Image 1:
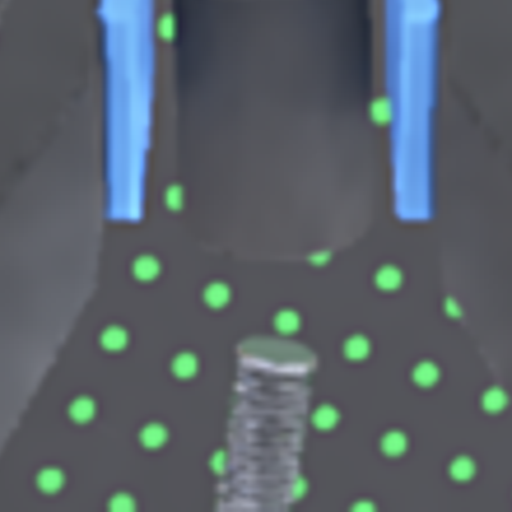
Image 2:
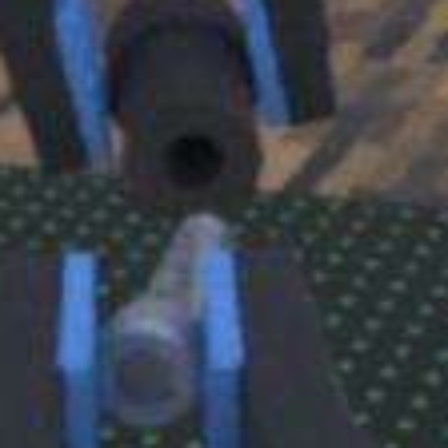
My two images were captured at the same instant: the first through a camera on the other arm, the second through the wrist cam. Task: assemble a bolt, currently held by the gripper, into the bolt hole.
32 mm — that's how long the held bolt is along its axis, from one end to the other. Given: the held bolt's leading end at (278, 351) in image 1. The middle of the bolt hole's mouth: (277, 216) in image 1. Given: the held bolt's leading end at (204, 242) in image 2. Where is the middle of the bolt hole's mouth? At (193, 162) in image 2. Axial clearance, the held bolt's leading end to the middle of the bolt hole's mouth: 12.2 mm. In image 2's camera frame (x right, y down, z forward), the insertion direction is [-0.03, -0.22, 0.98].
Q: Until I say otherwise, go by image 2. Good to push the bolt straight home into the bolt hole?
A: Not yet. Swing the bolt's tail end 11 deg right and 8 deg farther from the camera, pivoting on its tip. Shift the bolt 3.1 mm closer to the camera. Then slide it straight in.
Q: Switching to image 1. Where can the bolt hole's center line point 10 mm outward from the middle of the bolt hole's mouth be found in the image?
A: (281, 345)
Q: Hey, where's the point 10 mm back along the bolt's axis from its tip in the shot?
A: (257, 484)
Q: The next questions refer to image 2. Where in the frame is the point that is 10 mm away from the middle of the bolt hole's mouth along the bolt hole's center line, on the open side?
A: (199, 203)
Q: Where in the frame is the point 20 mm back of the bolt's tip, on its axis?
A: (170, 320)
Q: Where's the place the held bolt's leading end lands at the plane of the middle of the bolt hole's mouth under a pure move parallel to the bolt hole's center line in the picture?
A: (197, 190)
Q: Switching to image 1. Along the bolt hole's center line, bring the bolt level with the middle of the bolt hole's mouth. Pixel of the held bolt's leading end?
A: (273, 196)
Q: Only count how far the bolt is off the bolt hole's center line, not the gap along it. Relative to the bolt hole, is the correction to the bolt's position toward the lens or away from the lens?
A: Toward the lens
